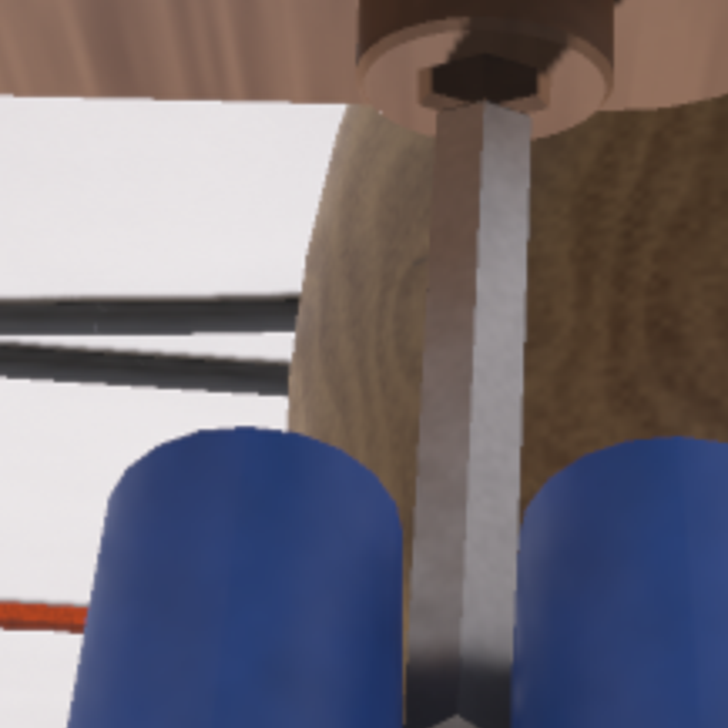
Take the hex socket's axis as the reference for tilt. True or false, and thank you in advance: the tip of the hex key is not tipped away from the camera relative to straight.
False
